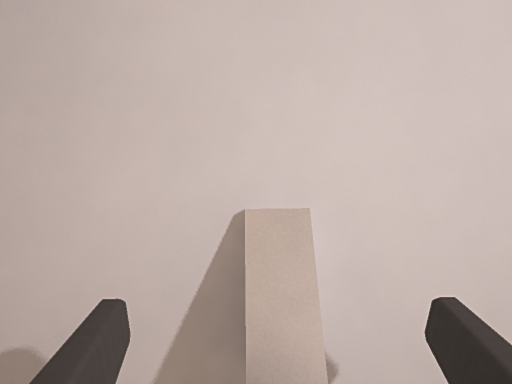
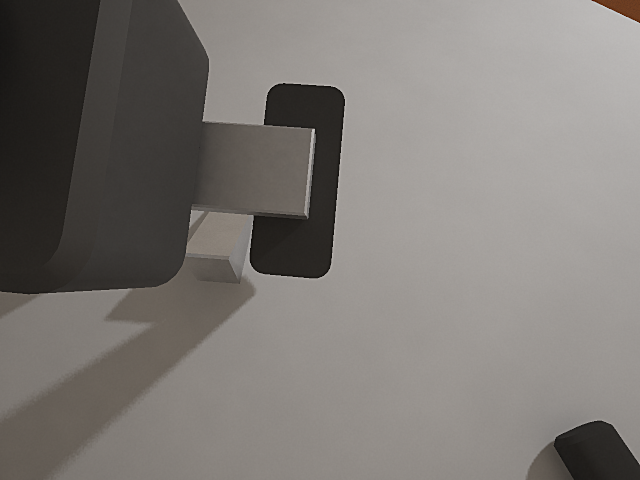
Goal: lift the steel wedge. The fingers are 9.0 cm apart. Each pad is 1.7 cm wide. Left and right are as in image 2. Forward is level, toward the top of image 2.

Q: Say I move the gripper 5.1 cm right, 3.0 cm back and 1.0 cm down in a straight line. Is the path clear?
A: No
